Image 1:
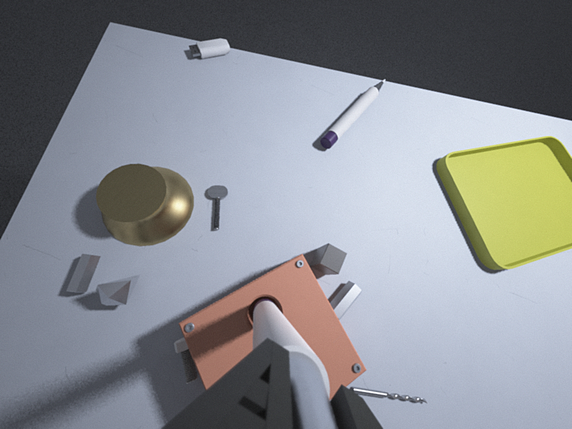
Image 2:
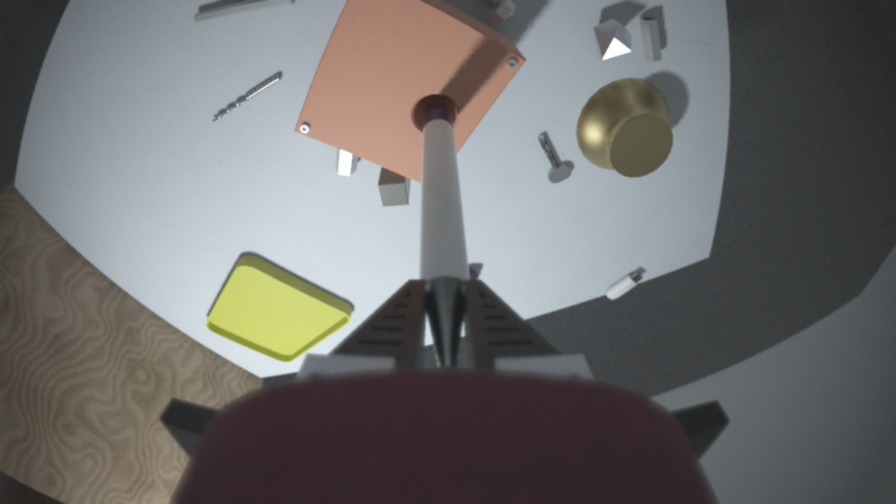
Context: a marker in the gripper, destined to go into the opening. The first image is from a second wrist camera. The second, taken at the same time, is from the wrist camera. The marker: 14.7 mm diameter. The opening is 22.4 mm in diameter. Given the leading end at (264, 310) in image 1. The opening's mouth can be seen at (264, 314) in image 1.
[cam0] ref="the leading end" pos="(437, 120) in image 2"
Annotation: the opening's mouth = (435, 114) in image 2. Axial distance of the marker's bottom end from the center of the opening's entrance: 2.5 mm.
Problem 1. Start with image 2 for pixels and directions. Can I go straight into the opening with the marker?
Yes. It's lined up and straight, so slide it straight in.
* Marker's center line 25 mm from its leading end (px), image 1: (266, 317)
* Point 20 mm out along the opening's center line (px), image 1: (266, 320)
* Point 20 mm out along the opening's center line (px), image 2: (435, 132)
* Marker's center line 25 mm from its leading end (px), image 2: (438, 145)
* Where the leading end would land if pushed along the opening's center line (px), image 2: (437, 118)
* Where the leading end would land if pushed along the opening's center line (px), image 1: (264, 310)
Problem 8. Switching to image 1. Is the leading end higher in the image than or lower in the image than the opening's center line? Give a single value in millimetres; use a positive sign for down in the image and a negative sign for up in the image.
-2
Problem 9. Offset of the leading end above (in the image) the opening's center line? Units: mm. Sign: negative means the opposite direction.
2
